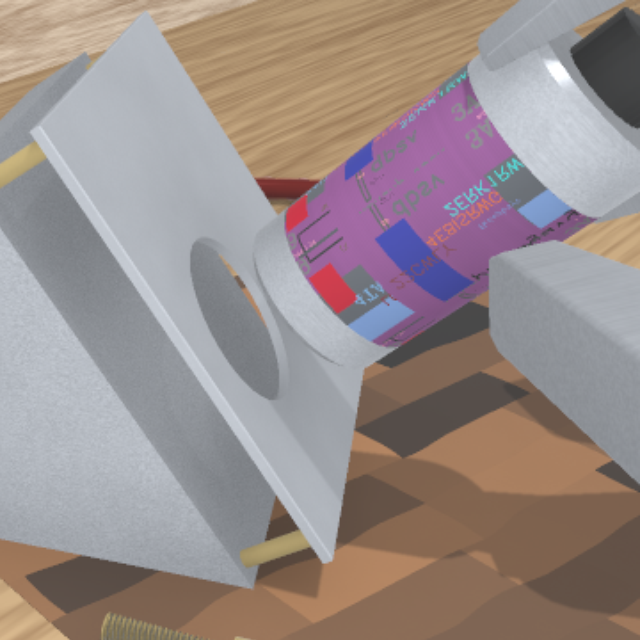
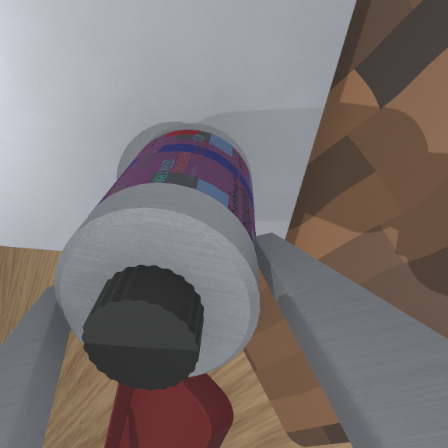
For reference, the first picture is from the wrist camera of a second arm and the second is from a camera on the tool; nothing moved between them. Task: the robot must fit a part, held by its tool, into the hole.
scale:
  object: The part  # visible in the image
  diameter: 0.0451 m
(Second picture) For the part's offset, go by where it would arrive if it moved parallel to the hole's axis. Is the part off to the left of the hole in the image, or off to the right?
It's off to the right.

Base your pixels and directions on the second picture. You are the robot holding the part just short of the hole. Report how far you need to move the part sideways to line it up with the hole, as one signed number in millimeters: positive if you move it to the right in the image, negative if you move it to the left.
-6.8 mm

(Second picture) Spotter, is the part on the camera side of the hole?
Yes

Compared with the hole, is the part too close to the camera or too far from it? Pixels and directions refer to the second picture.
Too close

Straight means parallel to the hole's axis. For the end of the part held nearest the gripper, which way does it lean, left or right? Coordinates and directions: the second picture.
left

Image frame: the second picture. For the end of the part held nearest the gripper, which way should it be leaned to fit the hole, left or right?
right

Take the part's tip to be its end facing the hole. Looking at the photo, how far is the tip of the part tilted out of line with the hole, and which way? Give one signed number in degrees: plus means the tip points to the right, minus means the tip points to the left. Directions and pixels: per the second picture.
12°
